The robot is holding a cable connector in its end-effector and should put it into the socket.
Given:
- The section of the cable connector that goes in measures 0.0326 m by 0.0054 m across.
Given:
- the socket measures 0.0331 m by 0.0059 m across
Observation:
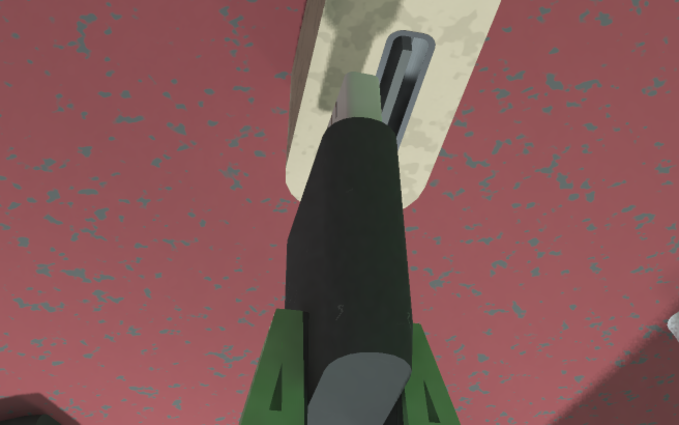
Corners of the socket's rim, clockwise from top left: (395, 34), (430, 40), (383, 174), (352, 170)
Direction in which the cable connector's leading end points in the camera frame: [-0.08, -0.69, 0.71]
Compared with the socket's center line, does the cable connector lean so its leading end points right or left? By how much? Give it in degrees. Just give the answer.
Left, 1 deg
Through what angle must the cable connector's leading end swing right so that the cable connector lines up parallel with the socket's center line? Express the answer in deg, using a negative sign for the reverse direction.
1
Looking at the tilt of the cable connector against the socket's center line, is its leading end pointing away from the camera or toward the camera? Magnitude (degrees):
Away, 1 deg
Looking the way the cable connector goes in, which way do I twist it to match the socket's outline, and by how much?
Counterclockwise, 3°
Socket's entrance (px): (388, 109)
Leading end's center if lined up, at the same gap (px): (391, 148)
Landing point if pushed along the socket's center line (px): (337, 106)
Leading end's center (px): (337, 145)
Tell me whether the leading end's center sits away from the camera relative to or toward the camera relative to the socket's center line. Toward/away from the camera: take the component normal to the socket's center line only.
Toward
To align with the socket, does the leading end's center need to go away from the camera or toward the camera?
Away
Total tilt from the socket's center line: 1 deg
